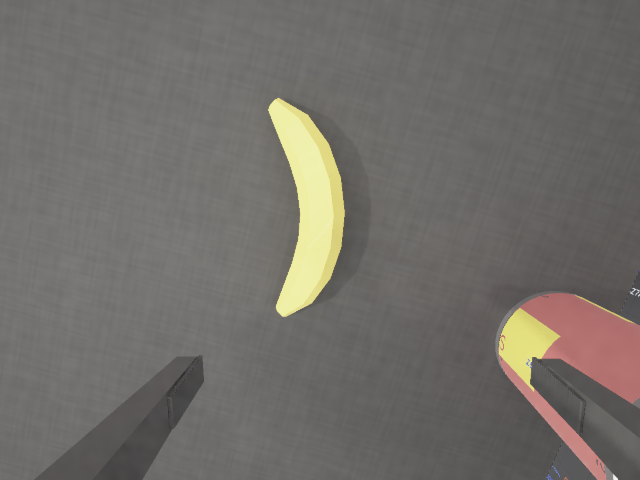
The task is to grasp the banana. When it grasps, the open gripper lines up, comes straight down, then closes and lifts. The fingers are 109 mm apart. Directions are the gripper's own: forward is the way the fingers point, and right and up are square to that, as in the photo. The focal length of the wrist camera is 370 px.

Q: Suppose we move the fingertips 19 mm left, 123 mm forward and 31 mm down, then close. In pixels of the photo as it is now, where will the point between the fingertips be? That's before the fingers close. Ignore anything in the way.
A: (320, 318)

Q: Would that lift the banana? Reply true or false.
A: false
